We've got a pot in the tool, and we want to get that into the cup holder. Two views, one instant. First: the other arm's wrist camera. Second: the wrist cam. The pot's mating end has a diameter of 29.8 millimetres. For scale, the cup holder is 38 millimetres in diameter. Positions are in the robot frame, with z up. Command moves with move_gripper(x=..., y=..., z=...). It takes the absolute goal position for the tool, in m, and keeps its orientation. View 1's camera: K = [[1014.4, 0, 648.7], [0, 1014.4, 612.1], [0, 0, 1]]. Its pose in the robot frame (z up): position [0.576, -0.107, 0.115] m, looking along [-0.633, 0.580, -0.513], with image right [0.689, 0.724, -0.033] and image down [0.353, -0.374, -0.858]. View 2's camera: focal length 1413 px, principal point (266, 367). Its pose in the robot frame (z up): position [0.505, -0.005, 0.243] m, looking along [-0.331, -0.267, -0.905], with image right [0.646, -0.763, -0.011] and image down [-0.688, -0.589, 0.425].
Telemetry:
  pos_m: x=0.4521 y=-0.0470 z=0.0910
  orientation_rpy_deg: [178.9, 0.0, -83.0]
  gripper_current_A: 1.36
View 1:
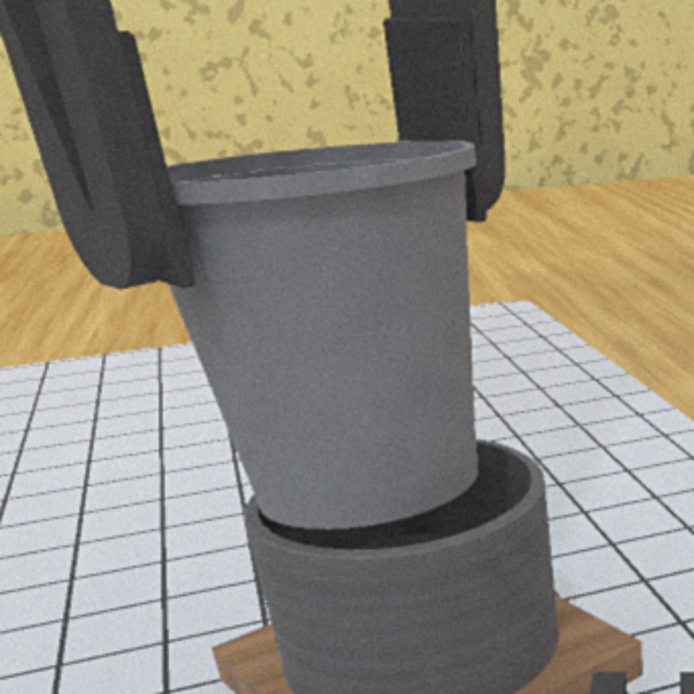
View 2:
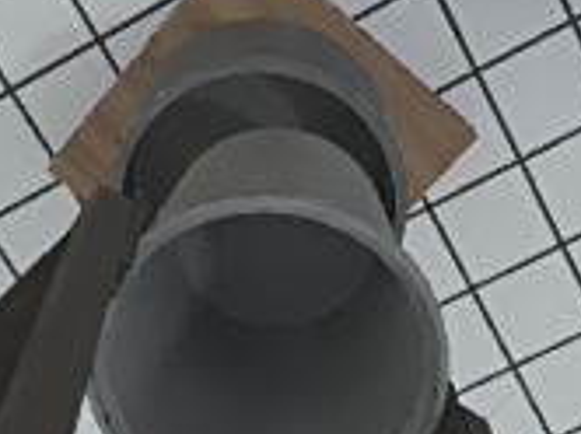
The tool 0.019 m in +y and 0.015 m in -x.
move_gripper(x=0.4371, y=-0.0280, z=0.0910)
